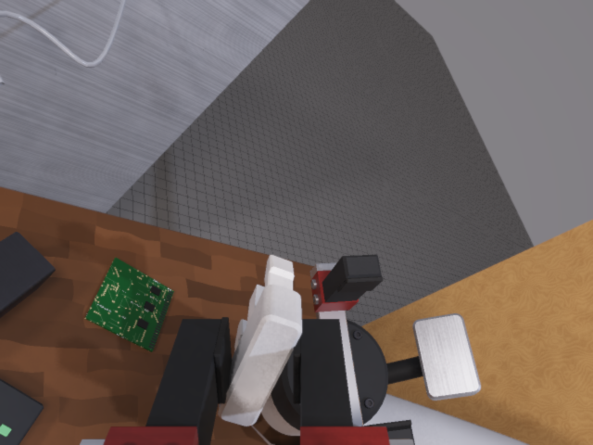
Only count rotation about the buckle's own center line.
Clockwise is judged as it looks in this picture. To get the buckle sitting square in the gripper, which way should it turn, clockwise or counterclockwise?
counterclockwise

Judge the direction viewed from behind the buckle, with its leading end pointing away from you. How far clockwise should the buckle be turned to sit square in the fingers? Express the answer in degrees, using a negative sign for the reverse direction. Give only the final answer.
-23

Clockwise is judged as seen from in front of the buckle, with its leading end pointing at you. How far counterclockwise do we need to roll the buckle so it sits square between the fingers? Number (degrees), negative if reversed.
-23

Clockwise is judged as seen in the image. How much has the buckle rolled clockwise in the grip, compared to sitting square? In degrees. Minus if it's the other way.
23
